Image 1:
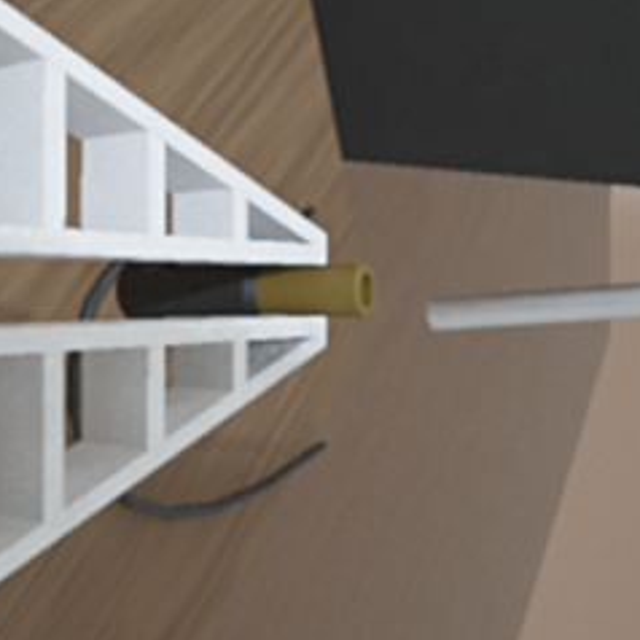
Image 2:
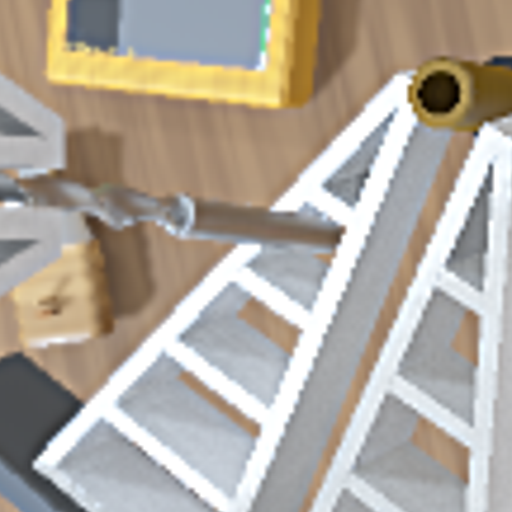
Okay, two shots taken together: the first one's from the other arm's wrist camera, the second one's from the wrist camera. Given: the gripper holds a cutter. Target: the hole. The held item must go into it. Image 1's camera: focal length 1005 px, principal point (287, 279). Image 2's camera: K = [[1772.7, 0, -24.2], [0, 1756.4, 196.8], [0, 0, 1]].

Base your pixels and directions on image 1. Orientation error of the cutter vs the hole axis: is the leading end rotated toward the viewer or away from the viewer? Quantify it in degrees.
Toward, 2.5°
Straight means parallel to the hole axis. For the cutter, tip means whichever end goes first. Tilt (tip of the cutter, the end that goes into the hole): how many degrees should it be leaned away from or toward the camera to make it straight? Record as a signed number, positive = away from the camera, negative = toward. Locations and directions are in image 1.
2.5°
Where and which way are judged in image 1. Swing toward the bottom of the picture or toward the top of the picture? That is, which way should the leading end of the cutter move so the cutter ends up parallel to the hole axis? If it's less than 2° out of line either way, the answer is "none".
Up
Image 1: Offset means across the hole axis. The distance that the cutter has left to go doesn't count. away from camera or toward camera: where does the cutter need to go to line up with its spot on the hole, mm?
away from camera, 17.0 mm
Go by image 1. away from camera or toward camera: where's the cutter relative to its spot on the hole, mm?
toward camera, 17.0 mm
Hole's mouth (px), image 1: (366, 290)
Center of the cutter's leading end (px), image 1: (429, 314)
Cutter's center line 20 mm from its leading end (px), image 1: (592, 302)
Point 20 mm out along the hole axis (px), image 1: (500, 290)
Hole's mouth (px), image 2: (439, 92)
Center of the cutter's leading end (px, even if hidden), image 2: (327, 236)
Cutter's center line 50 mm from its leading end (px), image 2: (25, 194)
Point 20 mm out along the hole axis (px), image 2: (355, 82)
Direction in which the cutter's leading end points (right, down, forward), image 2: [0.67, 0.09, 0.73]
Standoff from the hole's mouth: 14.8 mm
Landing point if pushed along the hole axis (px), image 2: (390, 235)
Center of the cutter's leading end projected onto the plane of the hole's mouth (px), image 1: (322, 313)
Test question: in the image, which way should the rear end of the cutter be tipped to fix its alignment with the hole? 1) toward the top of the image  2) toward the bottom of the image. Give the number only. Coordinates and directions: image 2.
2
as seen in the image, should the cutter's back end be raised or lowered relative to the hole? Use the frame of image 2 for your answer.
it should be lowered.
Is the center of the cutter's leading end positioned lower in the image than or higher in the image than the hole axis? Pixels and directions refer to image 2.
Lower
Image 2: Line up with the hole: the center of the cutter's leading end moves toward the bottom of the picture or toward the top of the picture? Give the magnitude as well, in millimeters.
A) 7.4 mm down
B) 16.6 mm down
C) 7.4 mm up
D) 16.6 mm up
D
